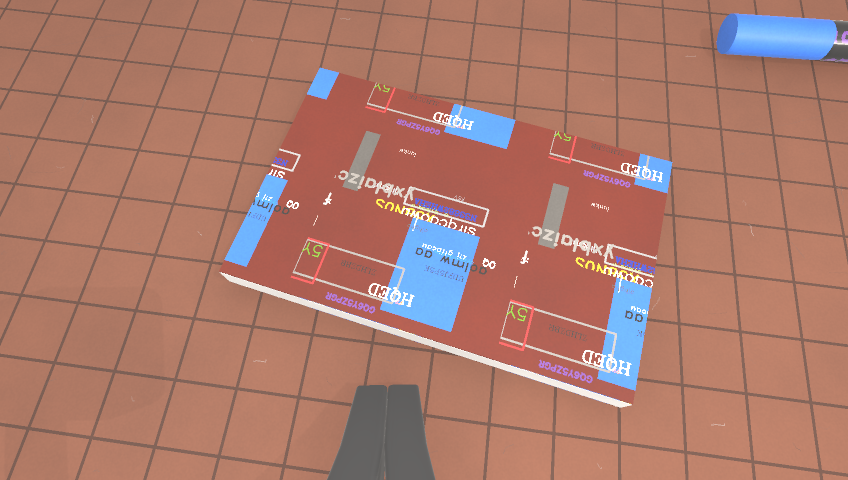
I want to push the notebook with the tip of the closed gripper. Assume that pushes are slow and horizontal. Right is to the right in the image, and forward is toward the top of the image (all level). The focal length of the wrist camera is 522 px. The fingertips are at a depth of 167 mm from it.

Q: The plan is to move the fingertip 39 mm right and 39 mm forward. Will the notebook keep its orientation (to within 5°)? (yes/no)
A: no

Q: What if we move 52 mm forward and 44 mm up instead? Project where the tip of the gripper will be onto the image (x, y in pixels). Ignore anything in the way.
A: (384, 193)

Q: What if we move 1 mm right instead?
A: (391, 402)

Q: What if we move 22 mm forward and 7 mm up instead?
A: (388, 330)
